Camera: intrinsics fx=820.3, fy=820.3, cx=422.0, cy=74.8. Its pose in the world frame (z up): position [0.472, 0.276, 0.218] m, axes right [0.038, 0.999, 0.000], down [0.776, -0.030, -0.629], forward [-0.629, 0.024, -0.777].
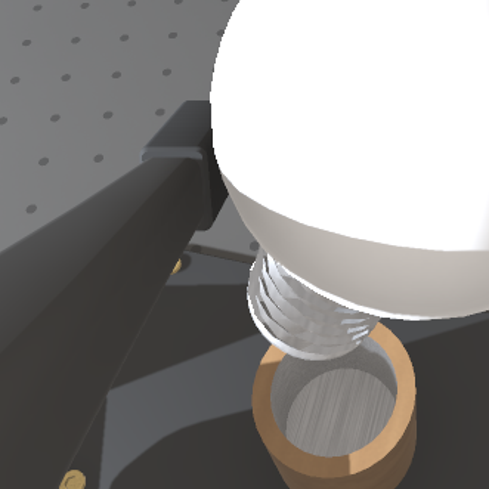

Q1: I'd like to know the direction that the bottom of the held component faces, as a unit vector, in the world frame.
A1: [0.04, -0.35, -0.94]
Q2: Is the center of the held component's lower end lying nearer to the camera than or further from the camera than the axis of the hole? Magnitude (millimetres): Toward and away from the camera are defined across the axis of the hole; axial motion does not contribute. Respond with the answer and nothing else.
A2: further, 6 mm
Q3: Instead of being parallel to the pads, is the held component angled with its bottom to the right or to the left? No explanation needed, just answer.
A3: left
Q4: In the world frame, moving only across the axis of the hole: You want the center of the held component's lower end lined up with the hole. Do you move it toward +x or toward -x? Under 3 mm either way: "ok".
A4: +x
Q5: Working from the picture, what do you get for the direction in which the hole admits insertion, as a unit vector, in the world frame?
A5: [0.00, 0.00, -1.00]
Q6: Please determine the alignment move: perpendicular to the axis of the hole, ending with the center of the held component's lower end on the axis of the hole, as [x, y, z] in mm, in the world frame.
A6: [6.0, 1.3, 0.0]
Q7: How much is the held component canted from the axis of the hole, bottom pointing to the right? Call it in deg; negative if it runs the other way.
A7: -20
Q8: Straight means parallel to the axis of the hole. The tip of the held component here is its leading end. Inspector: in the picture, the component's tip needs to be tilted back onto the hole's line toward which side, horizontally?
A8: Right
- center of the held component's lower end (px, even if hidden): (312, 297)
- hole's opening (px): (334, 389)
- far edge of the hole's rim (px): (319, 330)
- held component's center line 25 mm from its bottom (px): (351, 230)
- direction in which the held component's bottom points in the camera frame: [-0.35, 0.63, 0.69]
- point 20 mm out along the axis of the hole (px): (325, 355)
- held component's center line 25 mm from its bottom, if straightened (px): (297, 233)
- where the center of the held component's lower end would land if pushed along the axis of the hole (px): (328, 361)
